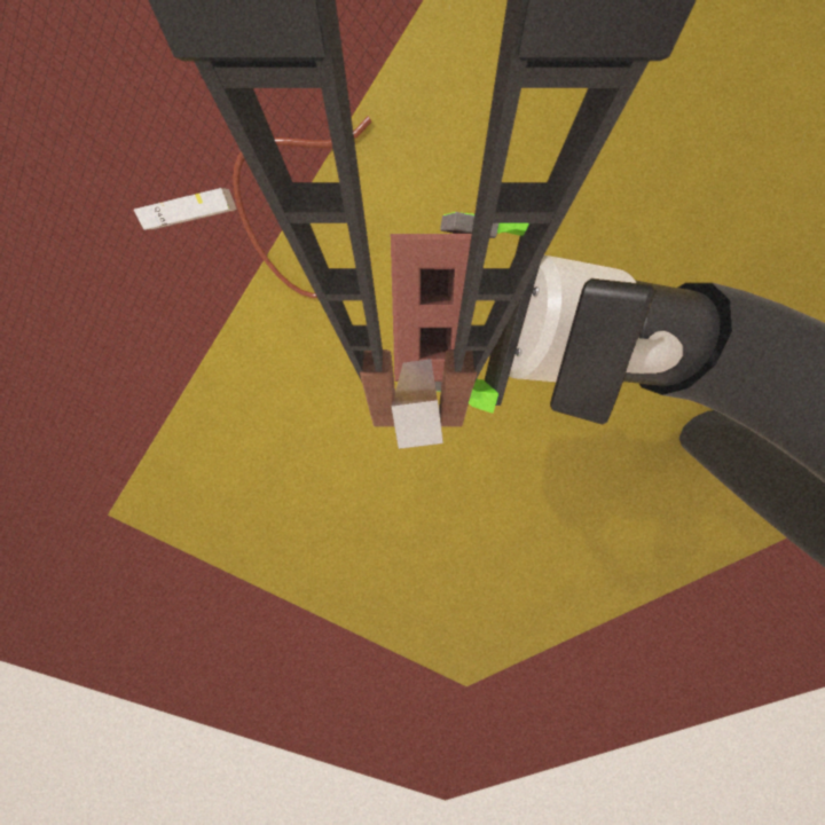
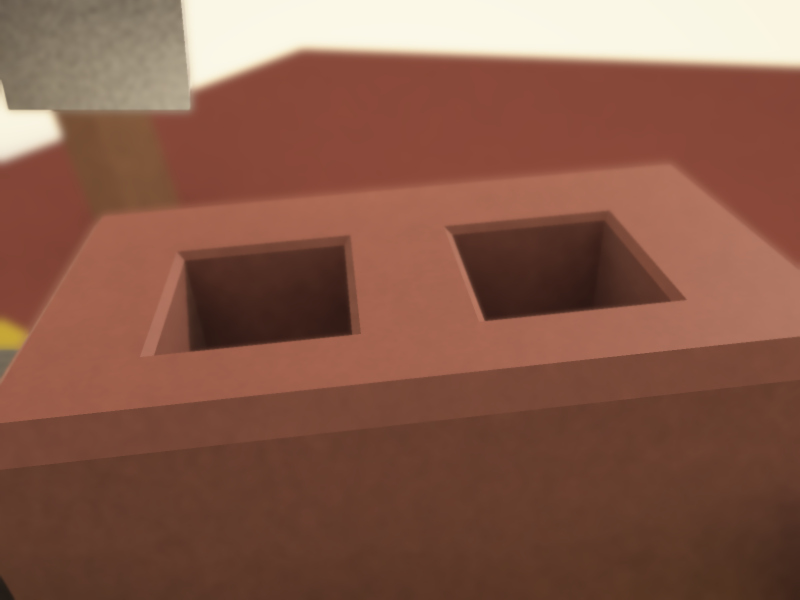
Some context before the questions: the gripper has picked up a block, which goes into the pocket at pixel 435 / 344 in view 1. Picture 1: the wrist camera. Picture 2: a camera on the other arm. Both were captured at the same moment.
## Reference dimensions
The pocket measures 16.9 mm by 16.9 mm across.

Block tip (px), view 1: [418, 374]
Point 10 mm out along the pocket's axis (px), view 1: [436, 349]
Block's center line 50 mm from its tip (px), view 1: [418, 402]
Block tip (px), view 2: [110, 88]
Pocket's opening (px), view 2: [258, 288]
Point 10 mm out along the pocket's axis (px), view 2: [239, 190]
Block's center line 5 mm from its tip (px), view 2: [102, 30]
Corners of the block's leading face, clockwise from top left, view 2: [40, 68], [191, 69], [191, 110], [7, 111]
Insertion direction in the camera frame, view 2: [0.05, 0.84, 0.54]
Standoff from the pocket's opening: 17.3 mm
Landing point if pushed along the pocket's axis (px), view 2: [157, 253]
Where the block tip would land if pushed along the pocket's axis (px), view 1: [418, 364]
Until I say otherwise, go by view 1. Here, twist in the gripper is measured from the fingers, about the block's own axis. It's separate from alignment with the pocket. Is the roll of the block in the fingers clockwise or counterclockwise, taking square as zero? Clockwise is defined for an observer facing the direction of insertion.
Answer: Counterclockwise
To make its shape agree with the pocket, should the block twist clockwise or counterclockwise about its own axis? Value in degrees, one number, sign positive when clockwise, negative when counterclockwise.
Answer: 8
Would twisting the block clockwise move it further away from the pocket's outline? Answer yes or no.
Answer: No
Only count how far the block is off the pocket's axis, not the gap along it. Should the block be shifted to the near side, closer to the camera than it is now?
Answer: Yes
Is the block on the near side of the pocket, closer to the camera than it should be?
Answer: No
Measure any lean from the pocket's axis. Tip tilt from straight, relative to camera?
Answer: 7° away from the camera.
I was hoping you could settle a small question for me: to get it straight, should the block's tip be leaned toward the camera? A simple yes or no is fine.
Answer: Yes
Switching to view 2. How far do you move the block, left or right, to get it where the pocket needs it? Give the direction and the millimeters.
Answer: 8.8 mm right
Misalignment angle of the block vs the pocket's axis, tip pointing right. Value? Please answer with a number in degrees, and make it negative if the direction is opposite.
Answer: -7
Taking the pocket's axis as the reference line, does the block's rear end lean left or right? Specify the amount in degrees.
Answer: Right, 7 degrees
